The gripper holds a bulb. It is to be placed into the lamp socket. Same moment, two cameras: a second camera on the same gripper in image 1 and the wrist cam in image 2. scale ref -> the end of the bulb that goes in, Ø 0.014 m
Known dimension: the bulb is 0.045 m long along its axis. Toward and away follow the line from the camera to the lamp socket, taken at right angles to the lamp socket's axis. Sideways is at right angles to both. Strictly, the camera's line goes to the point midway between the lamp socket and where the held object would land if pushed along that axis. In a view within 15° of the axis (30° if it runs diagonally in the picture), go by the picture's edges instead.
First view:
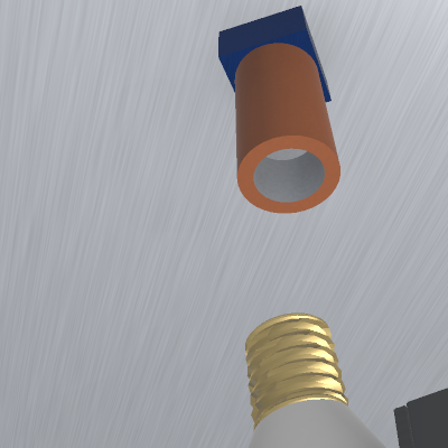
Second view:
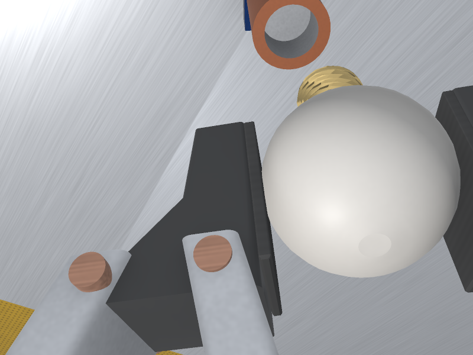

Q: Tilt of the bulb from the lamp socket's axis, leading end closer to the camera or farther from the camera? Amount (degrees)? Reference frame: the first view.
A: 1.2 deg closer

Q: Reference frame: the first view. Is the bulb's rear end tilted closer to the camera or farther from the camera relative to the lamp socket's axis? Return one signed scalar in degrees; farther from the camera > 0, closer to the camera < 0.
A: 1.2

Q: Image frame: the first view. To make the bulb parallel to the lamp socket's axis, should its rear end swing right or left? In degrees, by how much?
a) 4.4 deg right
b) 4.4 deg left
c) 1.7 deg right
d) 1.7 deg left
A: b

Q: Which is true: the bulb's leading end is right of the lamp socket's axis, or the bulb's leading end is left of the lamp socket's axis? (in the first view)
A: left

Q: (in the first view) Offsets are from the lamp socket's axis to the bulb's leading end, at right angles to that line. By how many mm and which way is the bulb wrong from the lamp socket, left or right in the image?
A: 3.5 mm left
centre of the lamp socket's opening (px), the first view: (289, 176)
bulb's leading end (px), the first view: (287, 338)
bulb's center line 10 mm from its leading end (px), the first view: (298, 399)
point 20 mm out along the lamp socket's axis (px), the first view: (298, 250)
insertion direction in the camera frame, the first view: [-0.13, -0.58, 0.80]
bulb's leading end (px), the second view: (329, 96)
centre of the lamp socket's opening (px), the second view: (291, 32)
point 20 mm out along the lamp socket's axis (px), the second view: (301, 60)
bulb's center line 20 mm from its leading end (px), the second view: (344, 144)
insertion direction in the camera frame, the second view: [-0.02, -0.60, 0.80]
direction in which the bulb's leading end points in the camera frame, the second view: [0.05, -0.57, 0.82]
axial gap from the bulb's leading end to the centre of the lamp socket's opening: 37.5 mm
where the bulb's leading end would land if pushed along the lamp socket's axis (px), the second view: (303, 35)
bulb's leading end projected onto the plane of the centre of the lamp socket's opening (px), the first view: (272, 178)

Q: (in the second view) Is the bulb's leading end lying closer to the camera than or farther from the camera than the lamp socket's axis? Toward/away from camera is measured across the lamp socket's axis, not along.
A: farther

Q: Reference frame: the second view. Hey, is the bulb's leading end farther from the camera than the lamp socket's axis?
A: yes

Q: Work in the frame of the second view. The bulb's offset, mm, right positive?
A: 2.8 mm

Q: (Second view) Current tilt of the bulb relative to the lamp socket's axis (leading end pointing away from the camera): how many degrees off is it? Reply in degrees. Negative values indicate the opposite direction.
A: 3.6
